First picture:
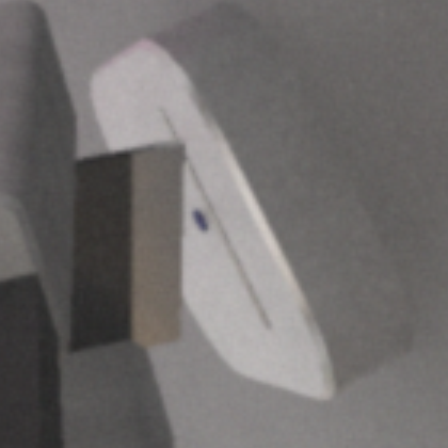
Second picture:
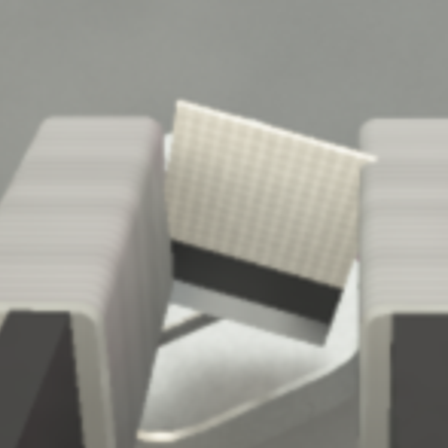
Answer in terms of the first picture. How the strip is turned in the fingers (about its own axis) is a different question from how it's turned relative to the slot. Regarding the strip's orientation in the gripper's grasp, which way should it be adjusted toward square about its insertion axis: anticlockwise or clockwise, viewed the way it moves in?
Anticlockwise
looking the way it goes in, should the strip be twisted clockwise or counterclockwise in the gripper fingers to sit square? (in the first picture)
counterclockwise
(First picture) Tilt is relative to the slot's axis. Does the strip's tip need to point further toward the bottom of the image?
No
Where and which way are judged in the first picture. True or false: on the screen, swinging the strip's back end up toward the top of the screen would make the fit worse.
True
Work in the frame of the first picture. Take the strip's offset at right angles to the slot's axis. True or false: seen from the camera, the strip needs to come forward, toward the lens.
False
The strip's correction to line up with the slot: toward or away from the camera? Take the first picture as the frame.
Away
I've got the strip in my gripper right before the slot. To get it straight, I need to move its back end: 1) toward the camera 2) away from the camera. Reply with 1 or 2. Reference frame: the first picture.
2
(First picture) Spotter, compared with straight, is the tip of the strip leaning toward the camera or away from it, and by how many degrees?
Away from the camera, 7°
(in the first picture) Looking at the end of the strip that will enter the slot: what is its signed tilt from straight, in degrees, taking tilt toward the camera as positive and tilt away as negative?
-7°
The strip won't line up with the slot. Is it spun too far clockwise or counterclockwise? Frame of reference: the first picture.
It's spun 36° too far clockwise.
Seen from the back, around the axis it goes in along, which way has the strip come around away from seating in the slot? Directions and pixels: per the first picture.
Clockwise
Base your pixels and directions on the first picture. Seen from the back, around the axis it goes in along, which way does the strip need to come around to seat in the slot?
Counterclockwise
